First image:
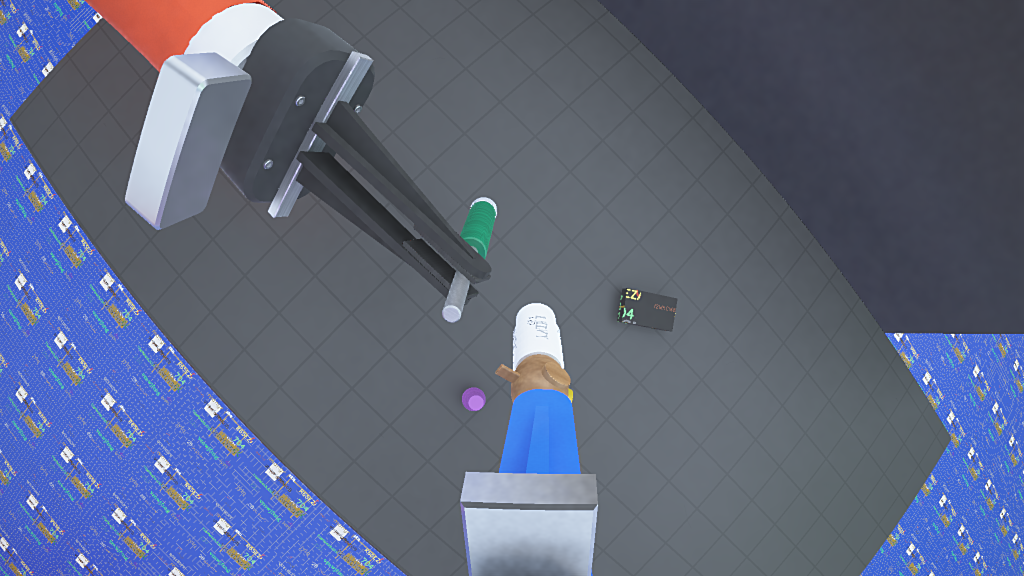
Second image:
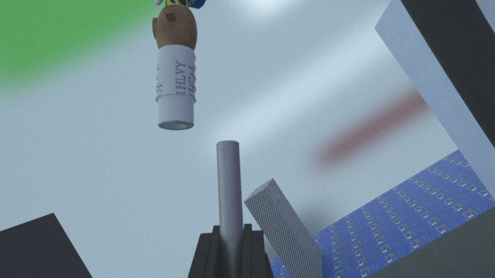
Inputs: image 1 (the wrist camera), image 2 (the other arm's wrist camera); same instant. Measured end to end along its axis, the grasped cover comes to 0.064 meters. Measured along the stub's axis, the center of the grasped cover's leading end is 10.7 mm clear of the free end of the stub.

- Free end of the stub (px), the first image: (451, 314)
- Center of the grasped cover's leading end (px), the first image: (535, 319)
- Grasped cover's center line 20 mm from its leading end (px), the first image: (537, 353)
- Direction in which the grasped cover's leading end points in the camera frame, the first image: [0.01, -0.46, 0.89]
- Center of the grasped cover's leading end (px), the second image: (175, 126)
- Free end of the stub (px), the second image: (227, 142)
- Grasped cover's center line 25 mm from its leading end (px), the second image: (176, 63)
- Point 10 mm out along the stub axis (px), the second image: (226, 109)
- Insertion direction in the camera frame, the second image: [0.05, 0.98, -0.18]
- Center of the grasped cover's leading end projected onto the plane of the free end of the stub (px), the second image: (176, 155)
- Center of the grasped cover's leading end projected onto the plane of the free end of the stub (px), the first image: (536, 305)
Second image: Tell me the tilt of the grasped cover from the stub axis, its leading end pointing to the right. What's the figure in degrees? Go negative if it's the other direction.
-1.4
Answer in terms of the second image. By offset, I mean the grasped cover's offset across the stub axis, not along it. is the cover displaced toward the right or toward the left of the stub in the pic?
toward the left
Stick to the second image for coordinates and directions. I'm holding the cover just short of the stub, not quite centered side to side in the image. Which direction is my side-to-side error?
Leftward.
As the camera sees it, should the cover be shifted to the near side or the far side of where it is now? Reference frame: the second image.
the near side
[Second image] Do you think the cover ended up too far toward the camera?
No
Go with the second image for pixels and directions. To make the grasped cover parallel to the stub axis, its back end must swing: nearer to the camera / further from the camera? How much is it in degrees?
Nearer, 3.4°
